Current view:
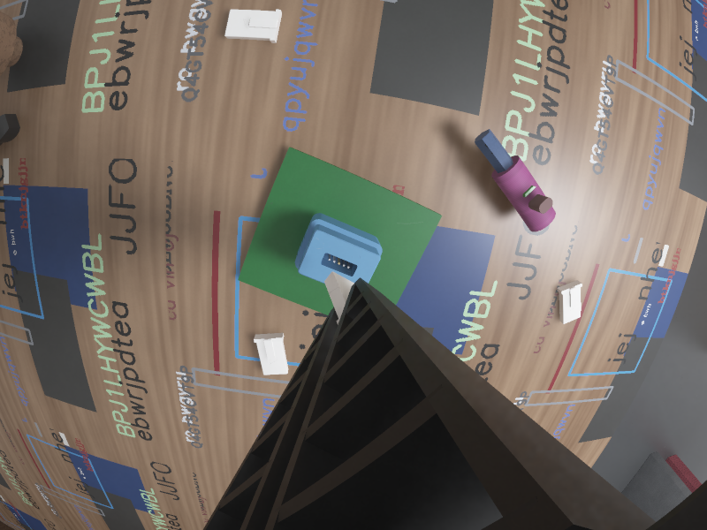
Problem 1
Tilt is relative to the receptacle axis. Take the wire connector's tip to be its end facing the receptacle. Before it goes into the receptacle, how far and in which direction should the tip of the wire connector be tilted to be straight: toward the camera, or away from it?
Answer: 12° away from the camera
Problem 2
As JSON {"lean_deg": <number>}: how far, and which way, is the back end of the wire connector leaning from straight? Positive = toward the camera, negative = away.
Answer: {"lean_deg": -12}
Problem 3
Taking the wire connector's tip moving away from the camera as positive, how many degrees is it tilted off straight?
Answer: -12°
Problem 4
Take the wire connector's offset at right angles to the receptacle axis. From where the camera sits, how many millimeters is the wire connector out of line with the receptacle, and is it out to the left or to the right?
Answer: 1.0 mm, to the right
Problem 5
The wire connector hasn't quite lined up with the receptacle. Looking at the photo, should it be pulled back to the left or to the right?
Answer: It should be pulled back to the left.
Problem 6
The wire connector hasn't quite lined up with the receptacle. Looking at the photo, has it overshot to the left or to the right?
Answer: It has overshot to the right.
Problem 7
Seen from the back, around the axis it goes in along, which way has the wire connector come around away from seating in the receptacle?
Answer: Clockwise
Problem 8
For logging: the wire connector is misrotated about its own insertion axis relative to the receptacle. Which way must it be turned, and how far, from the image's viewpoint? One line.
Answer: counterclockwise 13 degrees
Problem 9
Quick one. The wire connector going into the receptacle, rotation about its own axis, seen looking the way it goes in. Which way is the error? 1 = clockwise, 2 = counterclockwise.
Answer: 1
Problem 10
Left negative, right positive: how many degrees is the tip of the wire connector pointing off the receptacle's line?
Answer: -11°
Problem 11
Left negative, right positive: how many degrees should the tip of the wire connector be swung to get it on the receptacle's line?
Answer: 11°
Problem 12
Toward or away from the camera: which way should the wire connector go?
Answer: Away from the camera
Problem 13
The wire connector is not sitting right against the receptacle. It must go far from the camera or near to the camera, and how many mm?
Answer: Far from the camera, by 1.7 mm.
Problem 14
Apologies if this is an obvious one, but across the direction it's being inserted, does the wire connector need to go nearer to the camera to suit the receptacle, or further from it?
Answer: further
